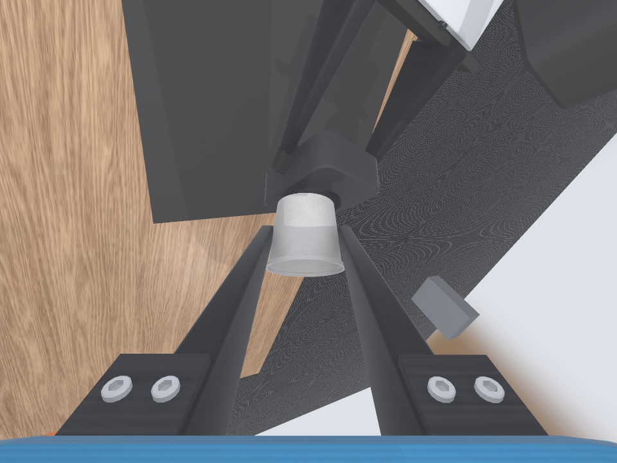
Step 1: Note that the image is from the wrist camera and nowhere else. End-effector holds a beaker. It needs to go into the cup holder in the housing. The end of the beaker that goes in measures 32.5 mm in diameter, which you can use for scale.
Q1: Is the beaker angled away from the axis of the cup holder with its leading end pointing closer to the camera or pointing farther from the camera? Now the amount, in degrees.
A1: 0°

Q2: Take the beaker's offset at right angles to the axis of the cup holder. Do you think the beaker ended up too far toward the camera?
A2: Yes
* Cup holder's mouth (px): [311, 203]
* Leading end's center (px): [305, 206]
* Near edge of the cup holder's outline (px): [311, 188]
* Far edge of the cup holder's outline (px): [310, 215]
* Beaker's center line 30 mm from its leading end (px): [305, 256]
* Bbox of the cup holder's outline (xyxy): [280, 188, 342, 215]
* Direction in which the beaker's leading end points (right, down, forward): [0.00, -0.94, 0.35]
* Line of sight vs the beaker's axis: 65°

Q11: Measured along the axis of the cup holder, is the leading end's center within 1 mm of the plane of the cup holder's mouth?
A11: No
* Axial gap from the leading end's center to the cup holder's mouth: 9.0 mm
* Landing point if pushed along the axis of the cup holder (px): [305, 192]
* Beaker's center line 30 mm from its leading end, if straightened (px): [305, 256]
